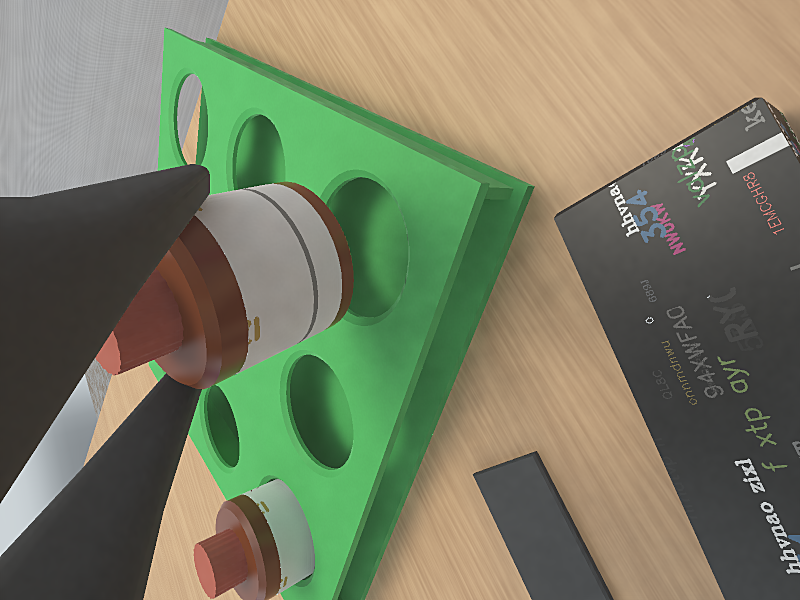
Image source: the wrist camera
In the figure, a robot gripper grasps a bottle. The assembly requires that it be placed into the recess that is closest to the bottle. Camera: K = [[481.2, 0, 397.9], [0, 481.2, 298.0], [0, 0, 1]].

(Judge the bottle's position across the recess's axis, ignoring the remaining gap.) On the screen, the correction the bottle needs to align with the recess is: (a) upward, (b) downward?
(a) upward
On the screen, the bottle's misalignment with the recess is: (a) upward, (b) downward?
(b) downward
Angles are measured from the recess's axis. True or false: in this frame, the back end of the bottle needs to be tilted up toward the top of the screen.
True
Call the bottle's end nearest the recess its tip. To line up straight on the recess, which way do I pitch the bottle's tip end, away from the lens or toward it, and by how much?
Toward the lens, 5°
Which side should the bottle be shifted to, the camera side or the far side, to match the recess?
The far side, 2 mm.
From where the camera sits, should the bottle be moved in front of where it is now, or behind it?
behind
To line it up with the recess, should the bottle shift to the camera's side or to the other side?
the other side
